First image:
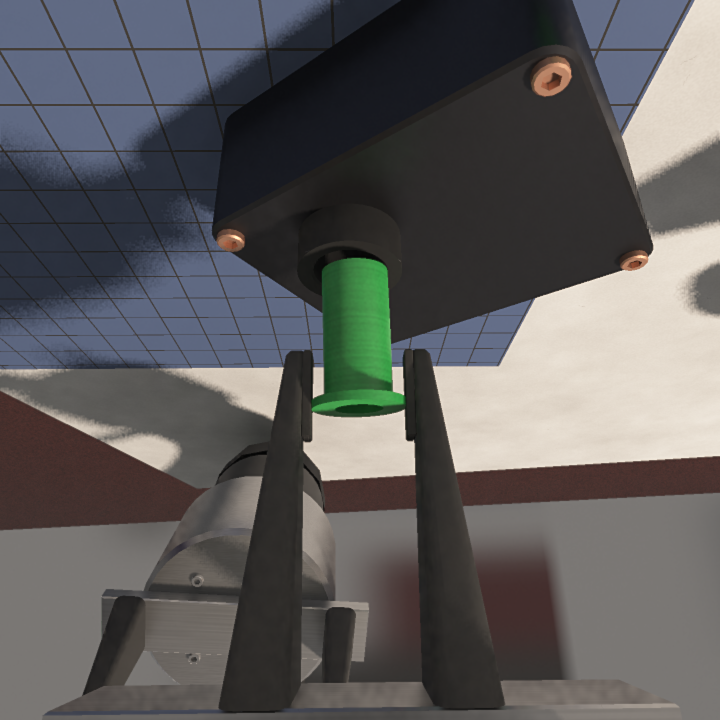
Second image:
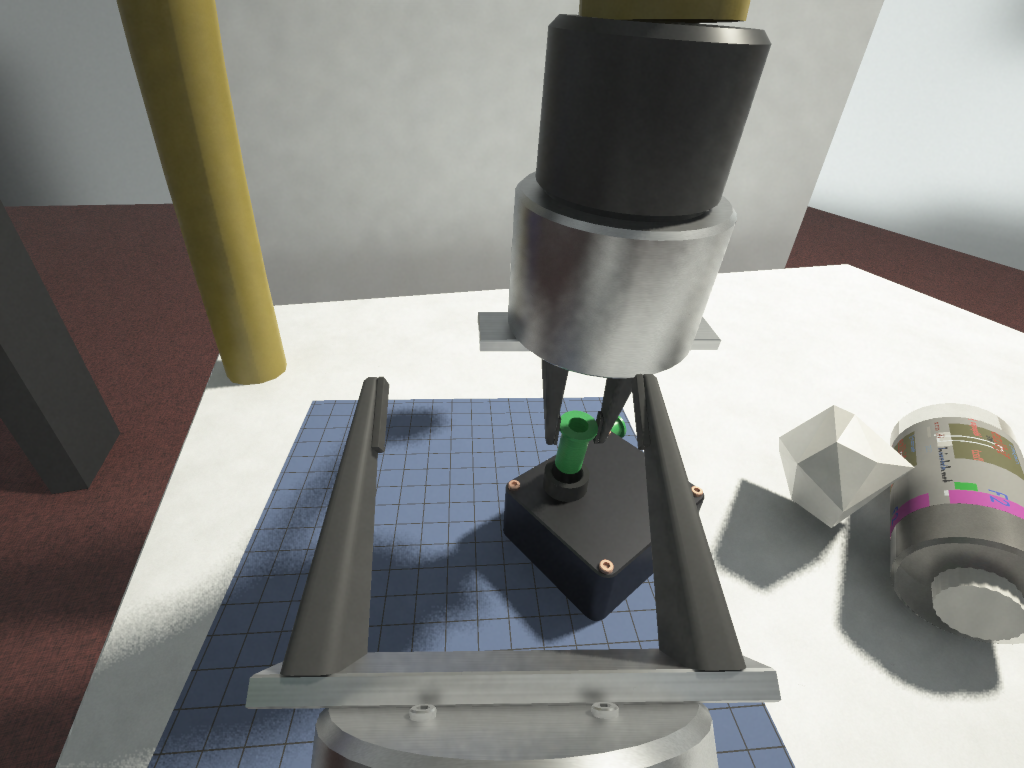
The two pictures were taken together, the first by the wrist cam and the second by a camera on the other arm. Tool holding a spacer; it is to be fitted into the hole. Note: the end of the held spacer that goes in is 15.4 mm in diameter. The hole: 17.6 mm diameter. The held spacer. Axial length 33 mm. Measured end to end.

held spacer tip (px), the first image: (354, 272)
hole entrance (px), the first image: (349, 273)
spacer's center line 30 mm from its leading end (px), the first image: (358, 397)
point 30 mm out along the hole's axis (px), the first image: (350, 386)
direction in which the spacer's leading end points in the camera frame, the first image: [-0.03, -0.96, 0.27]
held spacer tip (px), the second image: (568, 463)
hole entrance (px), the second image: (567, 471)
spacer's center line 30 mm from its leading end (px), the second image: (577, 428)
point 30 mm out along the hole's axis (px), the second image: (573, 430)
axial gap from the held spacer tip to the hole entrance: 3 mm
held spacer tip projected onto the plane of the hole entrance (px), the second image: (567, 466)
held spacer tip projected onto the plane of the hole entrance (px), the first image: (354, 262)
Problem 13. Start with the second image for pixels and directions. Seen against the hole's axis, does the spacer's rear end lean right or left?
right
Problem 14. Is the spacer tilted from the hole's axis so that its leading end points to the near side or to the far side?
far side
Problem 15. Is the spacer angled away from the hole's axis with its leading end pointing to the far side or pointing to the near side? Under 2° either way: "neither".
far side
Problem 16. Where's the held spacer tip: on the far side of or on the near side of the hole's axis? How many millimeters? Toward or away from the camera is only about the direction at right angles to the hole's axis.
far side, 4 mm
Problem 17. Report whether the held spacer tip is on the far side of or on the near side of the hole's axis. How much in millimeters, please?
far side, 4 mm
